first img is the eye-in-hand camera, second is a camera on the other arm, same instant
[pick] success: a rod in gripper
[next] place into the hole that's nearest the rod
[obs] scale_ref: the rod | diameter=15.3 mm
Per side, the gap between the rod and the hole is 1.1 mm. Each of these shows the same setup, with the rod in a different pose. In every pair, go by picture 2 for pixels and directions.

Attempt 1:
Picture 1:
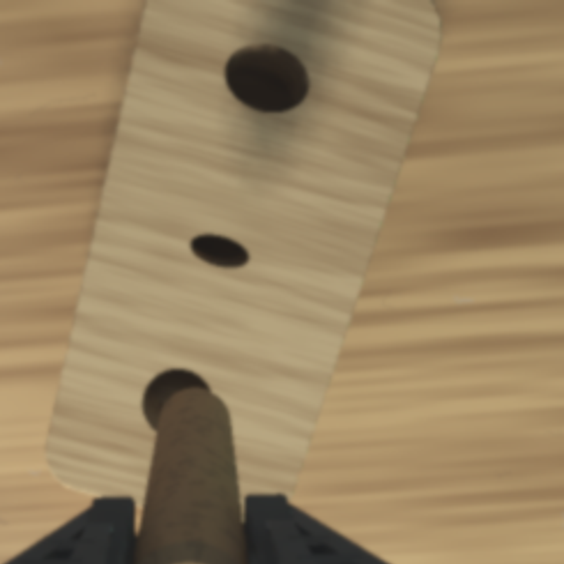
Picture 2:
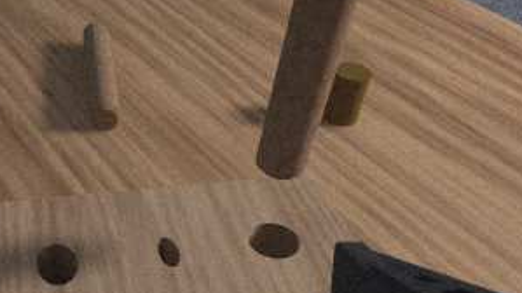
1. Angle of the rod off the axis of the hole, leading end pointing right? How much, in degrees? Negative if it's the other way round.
-1.2
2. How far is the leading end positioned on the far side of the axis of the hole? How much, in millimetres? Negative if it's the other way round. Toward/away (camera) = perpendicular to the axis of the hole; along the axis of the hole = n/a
1.5
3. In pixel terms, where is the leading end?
(278, 168)
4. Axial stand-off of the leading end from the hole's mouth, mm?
27.6 mm

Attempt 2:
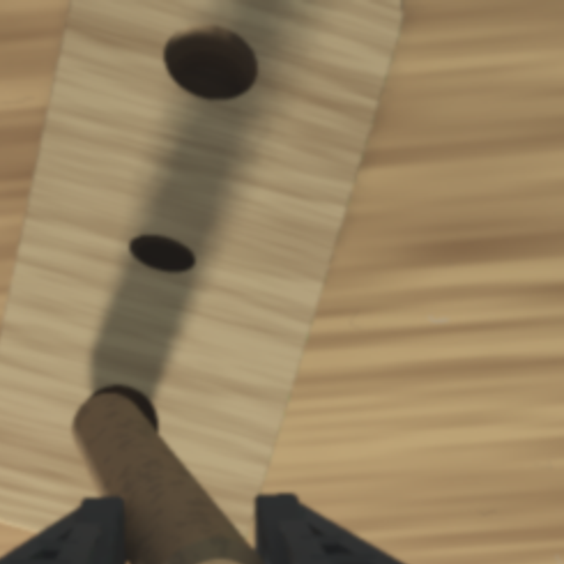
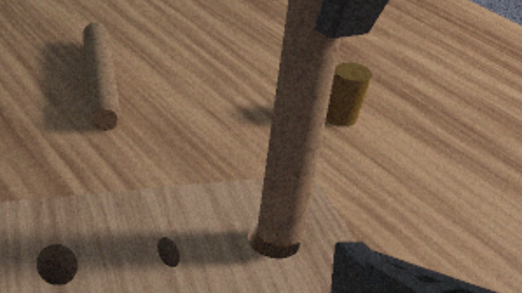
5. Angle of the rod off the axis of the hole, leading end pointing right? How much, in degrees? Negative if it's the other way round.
5.5
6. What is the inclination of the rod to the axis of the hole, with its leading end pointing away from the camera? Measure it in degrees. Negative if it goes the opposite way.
-12.5
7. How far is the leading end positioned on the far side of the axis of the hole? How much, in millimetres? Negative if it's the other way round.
-1.7
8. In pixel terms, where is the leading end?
(279, 238)
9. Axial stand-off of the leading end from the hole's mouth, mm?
3.0 mm

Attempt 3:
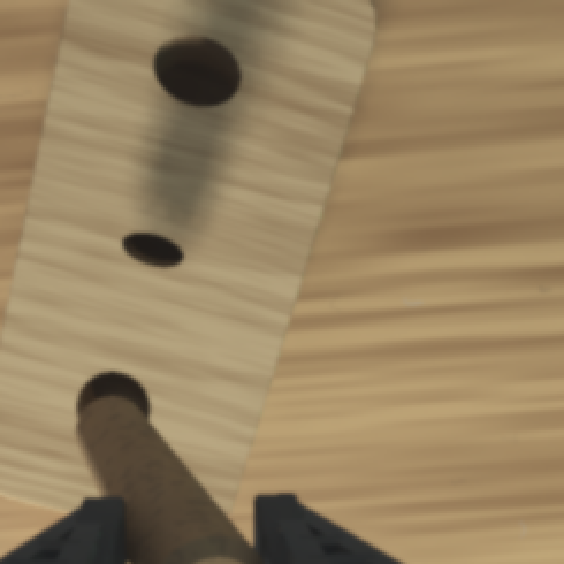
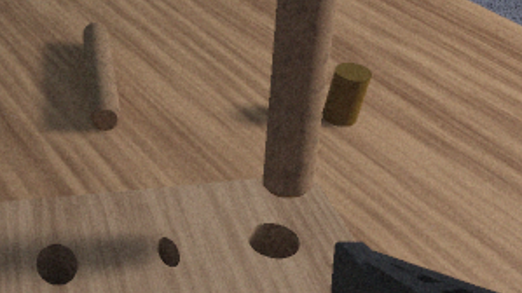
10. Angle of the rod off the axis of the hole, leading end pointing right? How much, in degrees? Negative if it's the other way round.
8.0
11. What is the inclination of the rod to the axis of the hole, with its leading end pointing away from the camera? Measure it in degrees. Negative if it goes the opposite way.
-9.1
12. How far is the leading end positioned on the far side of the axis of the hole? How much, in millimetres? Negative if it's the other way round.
1.0
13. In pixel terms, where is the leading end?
(286, 189)
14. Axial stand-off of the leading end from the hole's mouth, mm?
20.9 mm

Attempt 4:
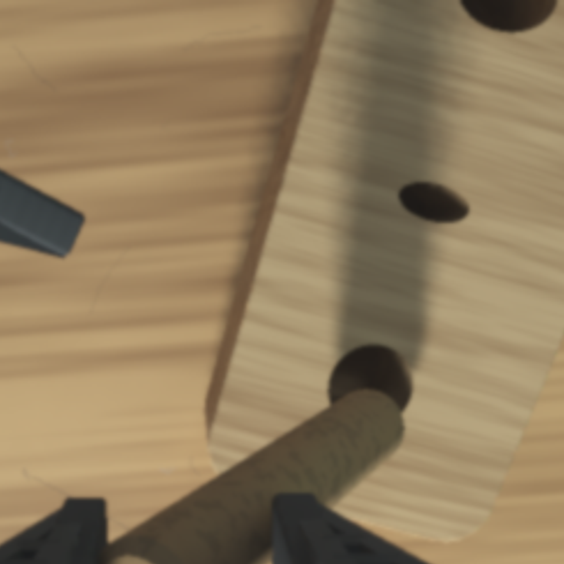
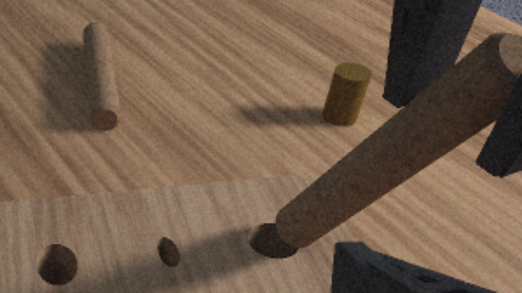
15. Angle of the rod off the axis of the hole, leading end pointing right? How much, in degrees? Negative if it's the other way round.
-21.3
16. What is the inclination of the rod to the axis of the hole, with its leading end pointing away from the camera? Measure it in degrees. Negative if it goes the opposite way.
19.0
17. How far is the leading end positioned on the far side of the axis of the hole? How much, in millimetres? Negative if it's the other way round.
5.0
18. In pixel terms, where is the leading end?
(293, 228)
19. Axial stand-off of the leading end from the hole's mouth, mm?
2.8 mm
